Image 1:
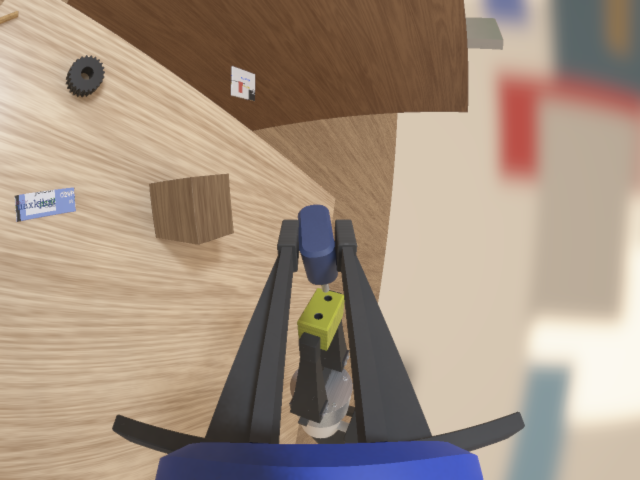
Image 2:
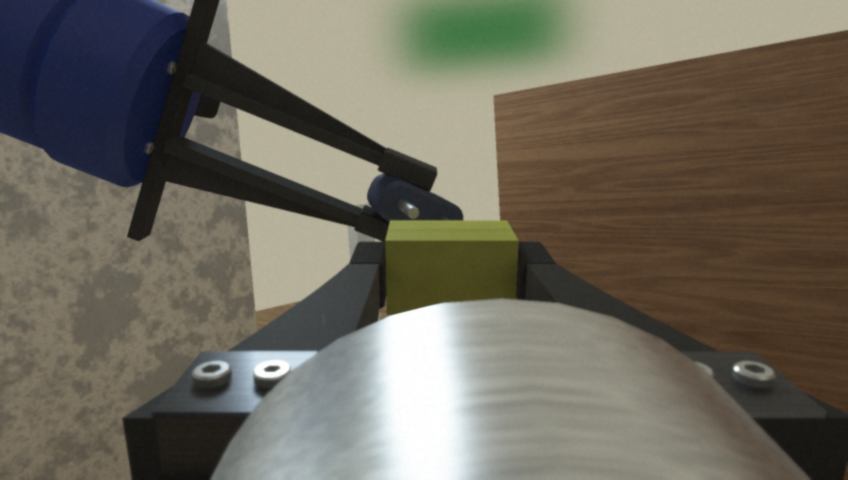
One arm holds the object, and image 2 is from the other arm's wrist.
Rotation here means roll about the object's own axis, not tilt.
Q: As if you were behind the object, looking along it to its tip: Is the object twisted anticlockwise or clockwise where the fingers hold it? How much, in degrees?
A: Anticlockwise, 4 deg
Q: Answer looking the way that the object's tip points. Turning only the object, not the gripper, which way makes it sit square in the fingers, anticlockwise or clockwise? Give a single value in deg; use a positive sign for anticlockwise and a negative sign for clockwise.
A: -4
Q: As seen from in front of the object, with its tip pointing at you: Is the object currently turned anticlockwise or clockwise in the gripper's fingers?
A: Clockwise
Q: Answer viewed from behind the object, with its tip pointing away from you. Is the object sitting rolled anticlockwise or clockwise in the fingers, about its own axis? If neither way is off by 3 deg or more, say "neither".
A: Anticlockwise
